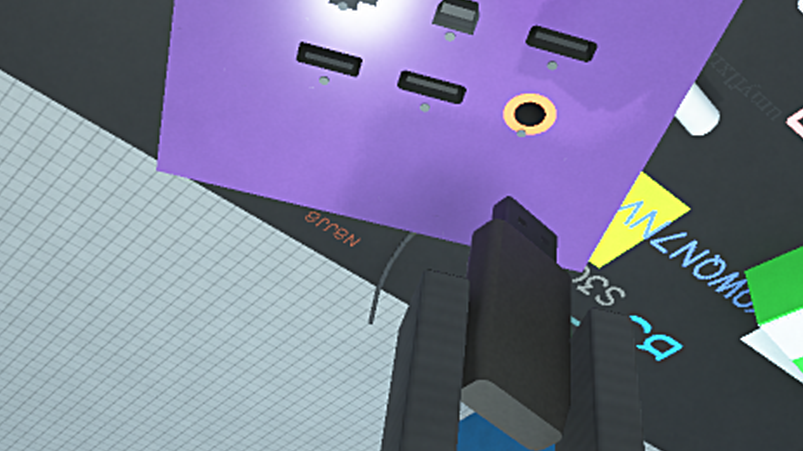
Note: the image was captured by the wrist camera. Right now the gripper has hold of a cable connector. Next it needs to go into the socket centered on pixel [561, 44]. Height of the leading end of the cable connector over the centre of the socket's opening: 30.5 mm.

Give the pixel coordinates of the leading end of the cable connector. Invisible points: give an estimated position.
(525, 221)
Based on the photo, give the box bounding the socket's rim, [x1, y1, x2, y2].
[525, 25, 597, 61]
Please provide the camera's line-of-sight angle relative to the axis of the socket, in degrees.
35
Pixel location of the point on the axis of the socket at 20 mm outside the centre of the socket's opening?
(564, 108)
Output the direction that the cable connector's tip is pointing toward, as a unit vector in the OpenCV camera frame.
[0.07, -0.55, 0.83]
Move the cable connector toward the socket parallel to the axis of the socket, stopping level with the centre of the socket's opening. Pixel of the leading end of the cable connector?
(526, 114)
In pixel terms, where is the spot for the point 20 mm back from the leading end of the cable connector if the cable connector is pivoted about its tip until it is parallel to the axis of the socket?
(524, 311)
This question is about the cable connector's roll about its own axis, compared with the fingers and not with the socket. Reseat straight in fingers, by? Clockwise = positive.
-28°
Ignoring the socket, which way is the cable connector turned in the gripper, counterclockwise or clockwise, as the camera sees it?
It's turned clockwise in the gripper.
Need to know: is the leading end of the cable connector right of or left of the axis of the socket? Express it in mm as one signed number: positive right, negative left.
-7
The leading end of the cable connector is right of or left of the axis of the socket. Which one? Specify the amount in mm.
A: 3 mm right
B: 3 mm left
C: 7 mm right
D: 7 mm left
D
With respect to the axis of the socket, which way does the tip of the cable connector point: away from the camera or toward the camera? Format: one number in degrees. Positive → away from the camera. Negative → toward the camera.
+5
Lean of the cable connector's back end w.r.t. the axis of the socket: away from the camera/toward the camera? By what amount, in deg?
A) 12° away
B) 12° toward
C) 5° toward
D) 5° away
C
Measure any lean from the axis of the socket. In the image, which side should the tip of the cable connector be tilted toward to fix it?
Left
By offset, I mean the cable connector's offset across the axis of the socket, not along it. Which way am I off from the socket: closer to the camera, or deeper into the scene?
Deeper into the scene.
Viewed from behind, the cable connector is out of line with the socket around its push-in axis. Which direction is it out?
Clockwise
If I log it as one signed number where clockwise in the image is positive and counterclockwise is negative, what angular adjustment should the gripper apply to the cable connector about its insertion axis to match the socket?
-28°
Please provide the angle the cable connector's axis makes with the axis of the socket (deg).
5
